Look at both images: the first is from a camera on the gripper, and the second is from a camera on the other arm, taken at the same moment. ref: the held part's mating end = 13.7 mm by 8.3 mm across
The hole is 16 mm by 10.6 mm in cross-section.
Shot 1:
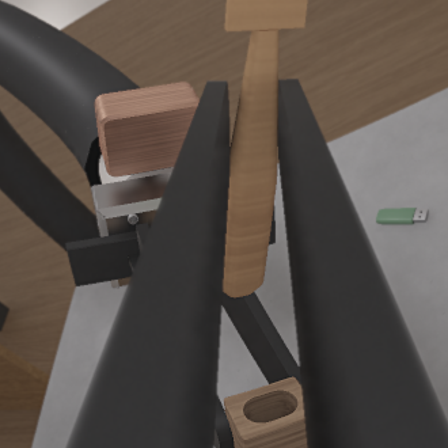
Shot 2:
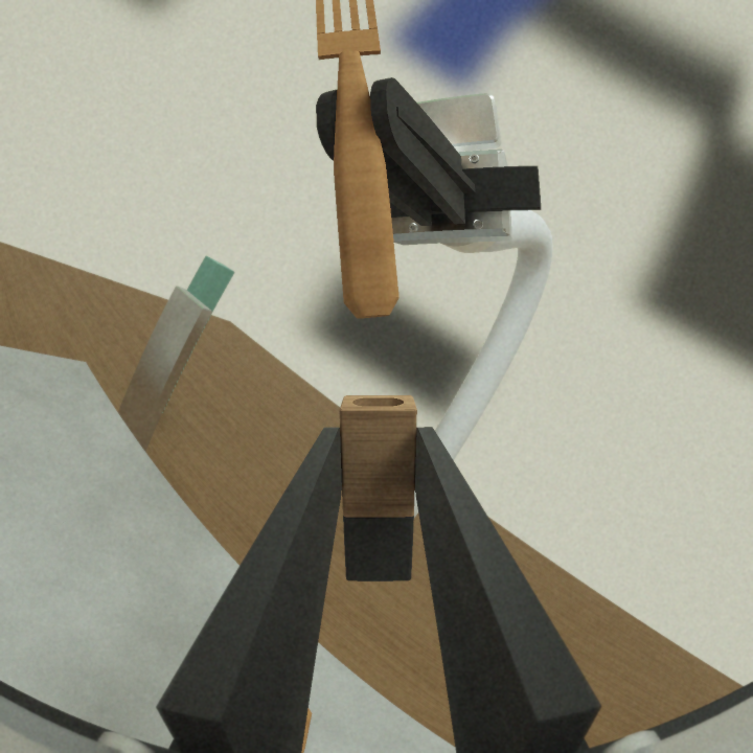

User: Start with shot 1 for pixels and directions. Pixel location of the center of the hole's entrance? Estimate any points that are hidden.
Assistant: (270, 406)

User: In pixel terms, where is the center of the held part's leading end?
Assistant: (239, 290)

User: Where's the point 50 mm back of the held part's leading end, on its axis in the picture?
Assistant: (254, 146)

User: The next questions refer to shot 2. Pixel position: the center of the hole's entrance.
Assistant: (378, 401)

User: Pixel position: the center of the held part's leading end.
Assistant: (372, 316)

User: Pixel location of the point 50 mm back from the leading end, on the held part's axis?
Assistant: (356, 135)

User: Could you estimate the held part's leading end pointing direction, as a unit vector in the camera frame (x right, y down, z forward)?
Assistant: [0.09, 1.00, 0.04]

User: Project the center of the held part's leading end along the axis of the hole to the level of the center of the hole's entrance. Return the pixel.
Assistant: (373, 425)

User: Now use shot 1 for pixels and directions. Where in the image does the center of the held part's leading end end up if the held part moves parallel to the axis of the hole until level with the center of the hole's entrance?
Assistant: (245, 354)

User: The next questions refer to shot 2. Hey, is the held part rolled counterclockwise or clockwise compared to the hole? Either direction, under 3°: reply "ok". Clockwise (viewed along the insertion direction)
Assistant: ok

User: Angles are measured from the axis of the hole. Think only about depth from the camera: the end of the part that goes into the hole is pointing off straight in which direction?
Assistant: Toward the camera

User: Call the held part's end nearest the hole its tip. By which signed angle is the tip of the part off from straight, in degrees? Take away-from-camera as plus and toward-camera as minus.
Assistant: -9°

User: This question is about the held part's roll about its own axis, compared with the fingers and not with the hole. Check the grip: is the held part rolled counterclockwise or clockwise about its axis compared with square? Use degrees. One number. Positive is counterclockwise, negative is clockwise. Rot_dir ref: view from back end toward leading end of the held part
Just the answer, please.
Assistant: +21

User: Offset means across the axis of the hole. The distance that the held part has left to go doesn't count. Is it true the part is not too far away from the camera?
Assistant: Yes

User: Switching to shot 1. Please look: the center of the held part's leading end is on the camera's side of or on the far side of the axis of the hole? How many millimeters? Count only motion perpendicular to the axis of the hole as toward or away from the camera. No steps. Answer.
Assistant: far side, 23 mm

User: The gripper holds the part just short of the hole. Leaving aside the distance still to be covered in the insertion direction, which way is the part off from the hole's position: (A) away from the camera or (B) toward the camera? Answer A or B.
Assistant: A
